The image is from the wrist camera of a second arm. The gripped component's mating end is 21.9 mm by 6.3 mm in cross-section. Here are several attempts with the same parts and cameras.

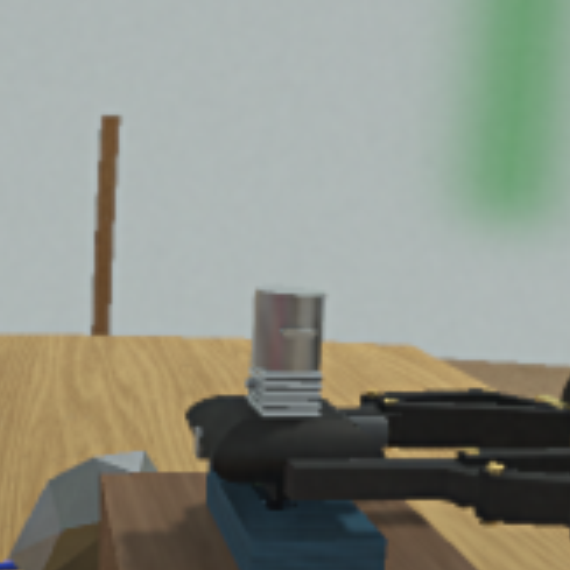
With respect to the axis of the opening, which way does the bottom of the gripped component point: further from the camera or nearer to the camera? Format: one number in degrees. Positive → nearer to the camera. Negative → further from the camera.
0

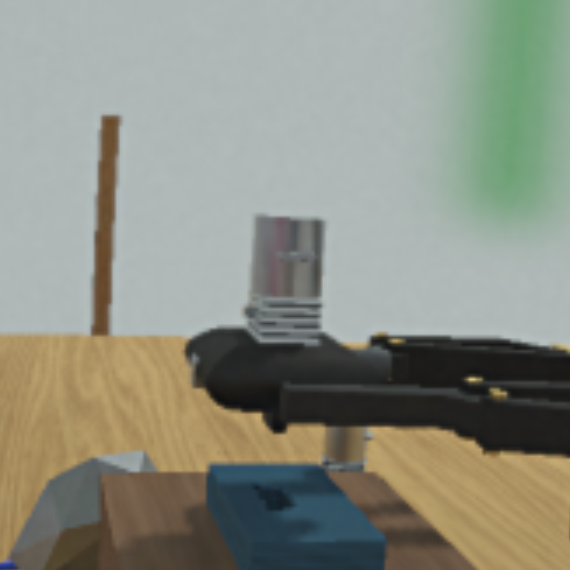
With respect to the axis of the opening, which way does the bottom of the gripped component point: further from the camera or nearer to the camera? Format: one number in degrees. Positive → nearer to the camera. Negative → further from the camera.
0

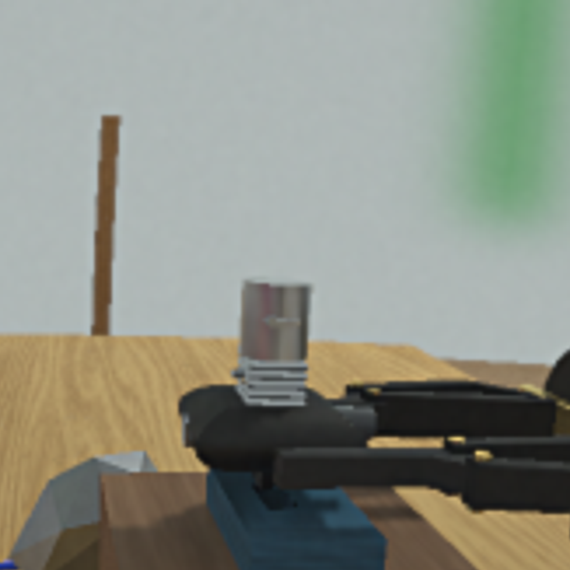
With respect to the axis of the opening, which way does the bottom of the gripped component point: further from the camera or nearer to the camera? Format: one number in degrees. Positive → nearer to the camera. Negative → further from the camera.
0

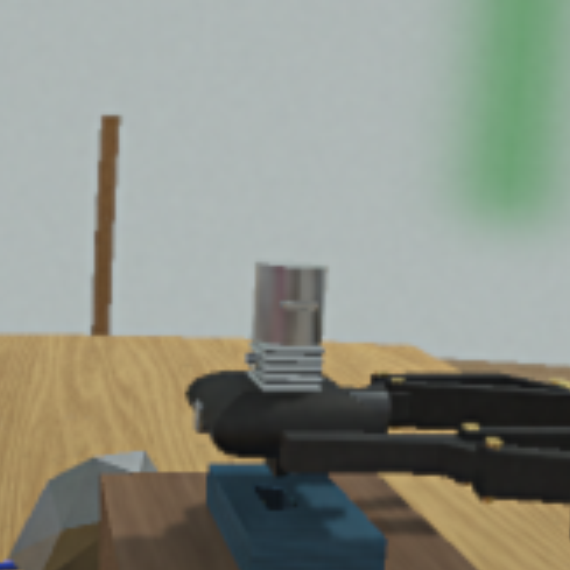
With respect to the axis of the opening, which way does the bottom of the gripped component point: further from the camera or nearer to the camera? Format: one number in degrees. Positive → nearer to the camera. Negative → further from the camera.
0

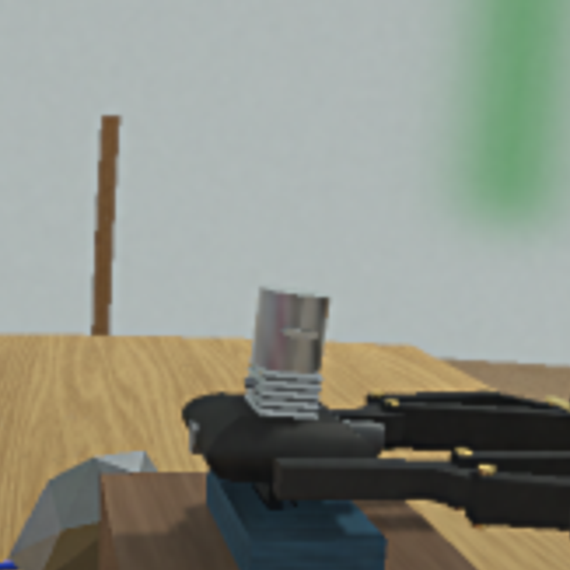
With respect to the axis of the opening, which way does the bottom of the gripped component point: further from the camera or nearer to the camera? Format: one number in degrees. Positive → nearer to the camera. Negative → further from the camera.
1

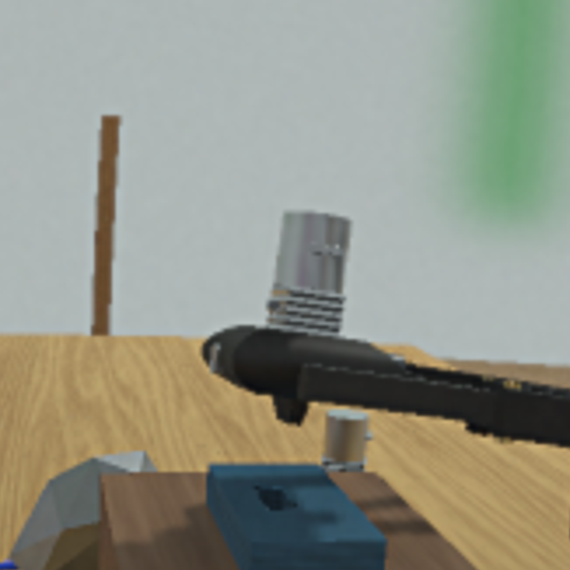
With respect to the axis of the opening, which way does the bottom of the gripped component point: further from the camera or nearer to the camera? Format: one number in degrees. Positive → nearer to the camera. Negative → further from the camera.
8

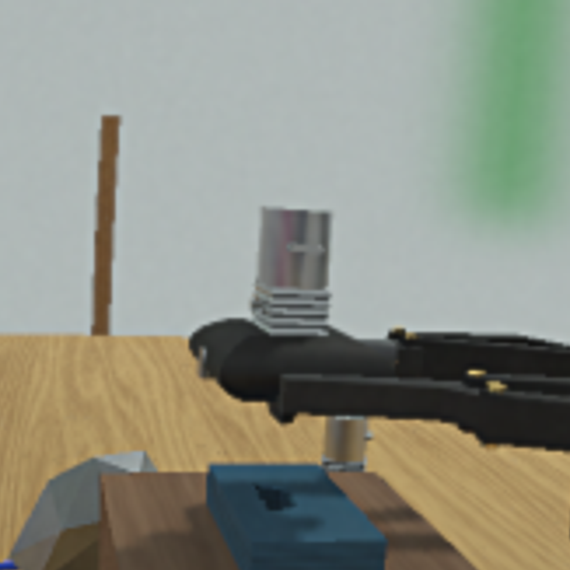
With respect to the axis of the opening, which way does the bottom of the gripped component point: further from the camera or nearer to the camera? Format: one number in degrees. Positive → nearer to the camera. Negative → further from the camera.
0

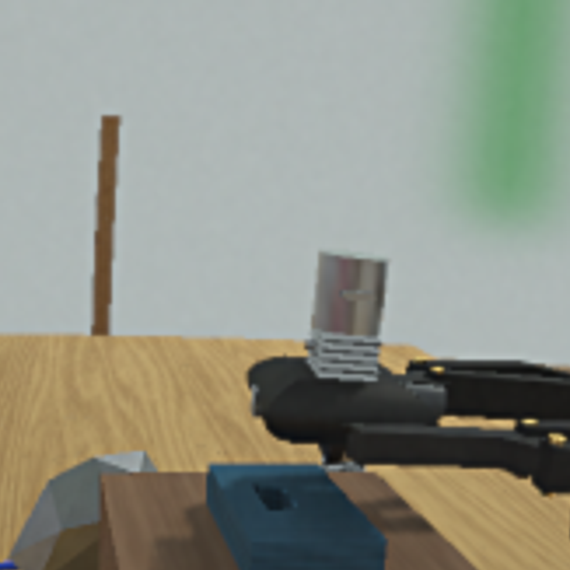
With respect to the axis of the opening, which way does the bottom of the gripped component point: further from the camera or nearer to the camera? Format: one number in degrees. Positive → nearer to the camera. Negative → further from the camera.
-1
